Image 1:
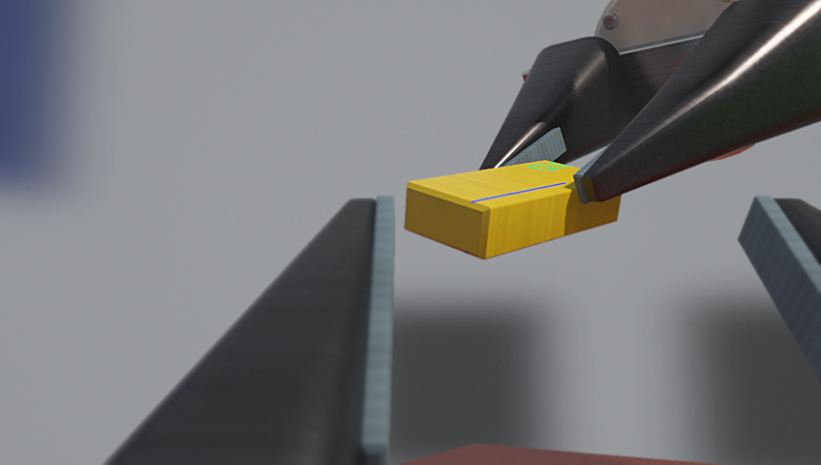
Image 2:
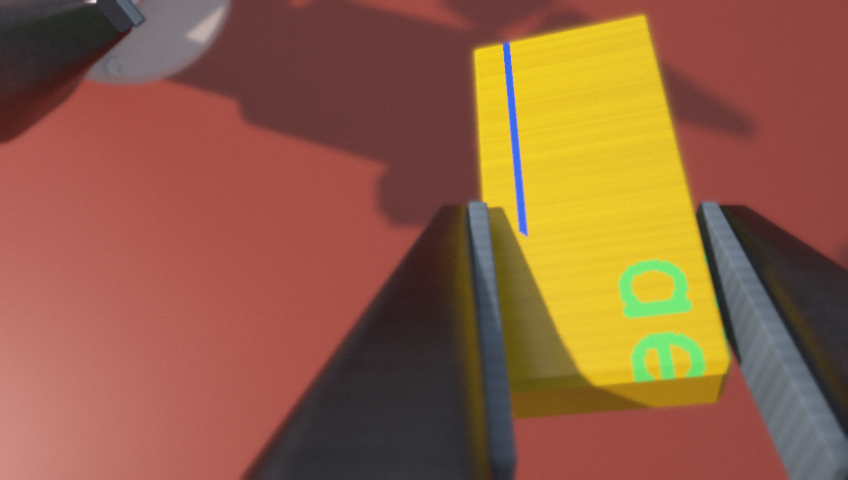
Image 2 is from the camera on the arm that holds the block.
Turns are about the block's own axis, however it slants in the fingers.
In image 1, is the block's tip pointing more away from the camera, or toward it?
Toward

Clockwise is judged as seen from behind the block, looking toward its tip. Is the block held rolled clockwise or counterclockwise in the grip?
Counterclockwise
